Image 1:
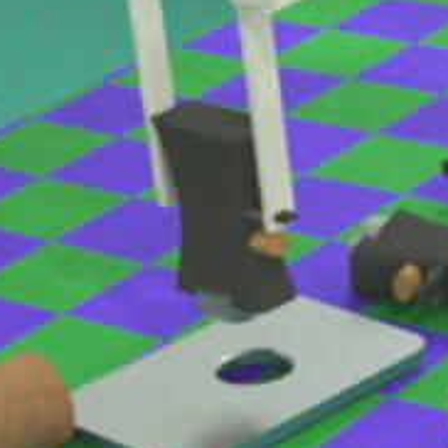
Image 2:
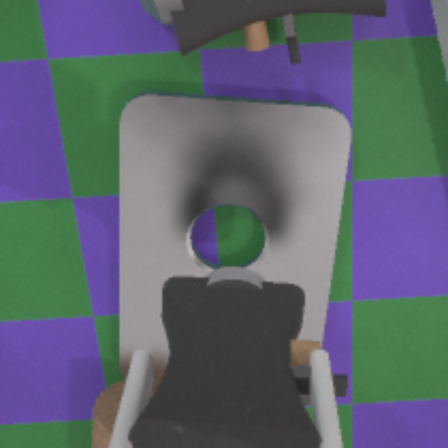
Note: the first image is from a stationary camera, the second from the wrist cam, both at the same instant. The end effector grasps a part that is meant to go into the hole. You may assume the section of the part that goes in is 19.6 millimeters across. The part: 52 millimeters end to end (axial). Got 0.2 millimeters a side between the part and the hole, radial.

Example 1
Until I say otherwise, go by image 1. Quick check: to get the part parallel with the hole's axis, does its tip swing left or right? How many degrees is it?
Left, 1 degree
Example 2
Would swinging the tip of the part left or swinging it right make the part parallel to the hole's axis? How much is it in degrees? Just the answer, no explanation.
Left, 1 degree
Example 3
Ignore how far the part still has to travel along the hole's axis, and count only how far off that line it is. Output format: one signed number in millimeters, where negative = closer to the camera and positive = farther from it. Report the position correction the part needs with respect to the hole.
4.9
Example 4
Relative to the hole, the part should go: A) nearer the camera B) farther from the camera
B
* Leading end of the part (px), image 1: (239, 314)
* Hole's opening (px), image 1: (254, 366)
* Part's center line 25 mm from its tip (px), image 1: (226, 222)
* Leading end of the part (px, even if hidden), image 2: (233, 293)
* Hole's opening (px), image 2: (227, 240)
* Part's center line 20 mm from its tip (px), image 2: (231, 343)
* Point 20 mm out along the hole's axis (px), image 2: (226, 280)
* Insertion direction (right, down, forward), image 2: [-0.02, -0.38, 0.92]
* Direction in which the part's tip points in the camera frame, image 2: [0.00, -0.39, 0.92]
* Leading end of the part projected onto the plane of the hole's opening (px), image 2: (234, 258)
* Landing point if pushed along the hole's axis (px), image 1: (246, 375)
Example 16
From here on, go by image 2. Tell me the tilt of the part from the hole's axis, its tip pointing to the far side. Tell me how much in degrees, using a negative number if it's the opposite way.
-1
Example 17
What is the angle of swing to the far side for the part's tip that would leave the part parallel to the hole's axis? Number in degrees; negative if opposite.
1
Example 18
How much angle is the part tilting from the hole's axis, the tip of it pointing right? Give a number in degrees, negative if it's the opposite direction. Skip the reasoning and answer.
1
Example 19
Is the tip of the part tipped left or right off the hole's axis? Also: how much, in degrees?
Right, 1 degree
